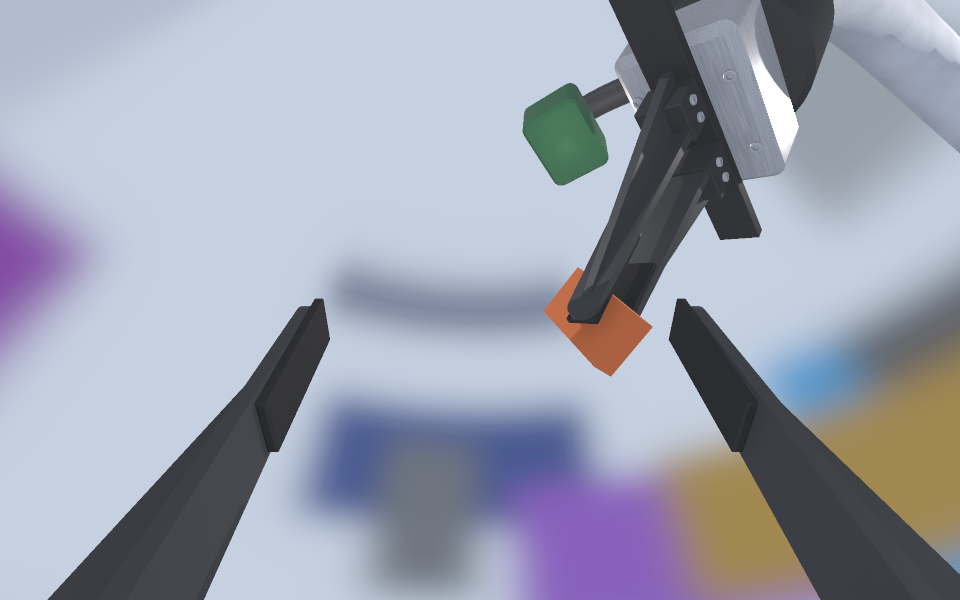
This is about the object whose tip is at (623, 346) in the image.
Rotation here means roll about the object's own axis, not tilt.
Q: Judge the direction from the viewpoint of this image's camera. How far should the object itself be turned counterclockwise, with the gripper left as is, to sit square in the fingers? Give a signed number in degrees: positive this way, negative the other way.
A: -16
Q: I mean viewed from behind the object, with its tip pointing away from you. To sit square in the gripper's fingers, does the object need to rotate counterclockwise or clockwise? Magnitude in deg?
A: 16° counterclockwise
